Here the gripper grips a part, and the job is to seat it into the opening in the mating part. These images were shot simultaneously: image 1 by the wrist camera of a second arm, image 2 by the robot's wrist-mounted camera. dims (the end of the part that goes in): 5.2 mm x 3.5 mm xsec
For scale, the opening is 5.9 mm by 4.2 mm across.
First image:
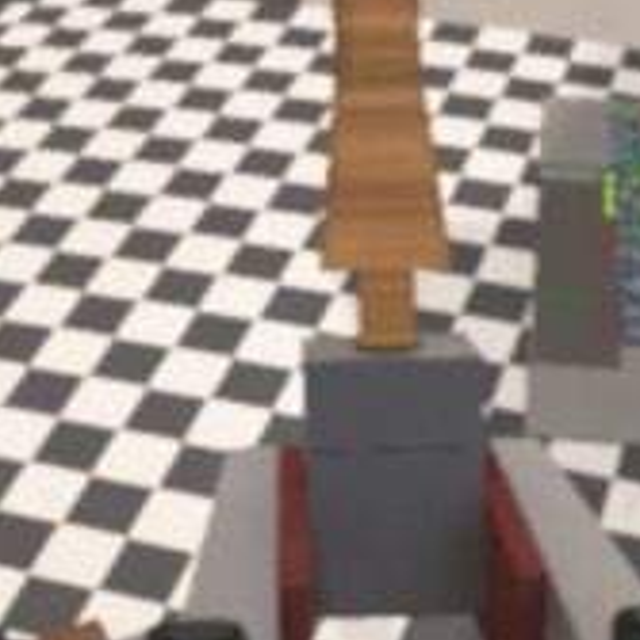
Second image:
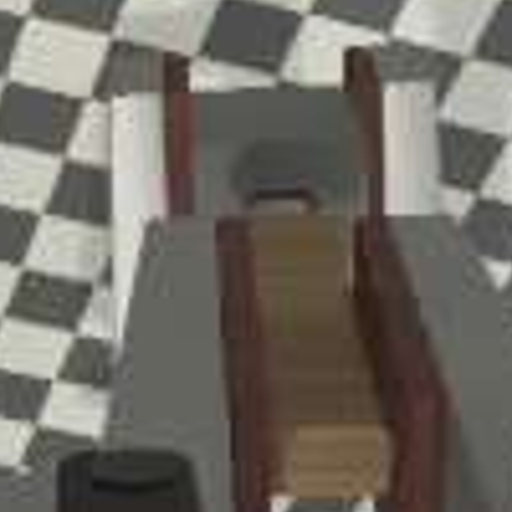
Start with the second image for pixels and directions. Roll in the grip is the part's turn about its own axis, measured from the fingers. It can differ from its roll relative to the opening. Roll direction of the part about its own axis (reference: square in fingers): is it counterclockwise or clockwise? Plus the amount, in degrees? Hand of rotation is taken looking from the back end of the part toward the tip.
0.0 degrees

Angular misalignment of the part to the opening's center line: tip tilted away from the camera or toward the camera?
Away

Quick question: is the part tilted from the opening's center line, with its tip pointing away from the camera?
Yes
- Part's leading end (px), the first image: x=387, y=344
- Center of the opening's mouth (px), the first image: x=387, y=345
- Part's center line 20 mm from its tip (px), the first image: x=380, y=124
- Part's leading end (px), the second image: x=281, y=218
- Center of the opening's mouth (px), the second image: x=282, y=216
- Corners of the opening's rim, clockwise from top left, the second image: x=248, y=195, x=313, y=192, x=315, y=237, x=250, y=239
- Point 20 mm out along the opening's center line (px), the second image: x=294, y=282
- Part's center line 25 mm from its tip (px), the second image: x=296, y=294
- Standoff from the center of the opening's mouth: 0.2 mm
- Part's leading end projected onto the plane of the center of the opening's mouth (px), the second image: x=281, y=218
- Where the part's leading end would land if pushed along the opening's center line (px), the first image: x=387, y=346

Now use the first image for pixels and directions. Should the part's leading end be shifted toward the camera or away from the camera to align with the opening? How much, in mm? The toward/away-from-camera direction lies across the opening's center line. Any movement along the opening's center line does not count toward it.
Away, 0.2 mm

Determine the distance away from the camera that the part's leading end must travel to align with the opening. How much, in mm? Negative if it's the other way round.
+0.2
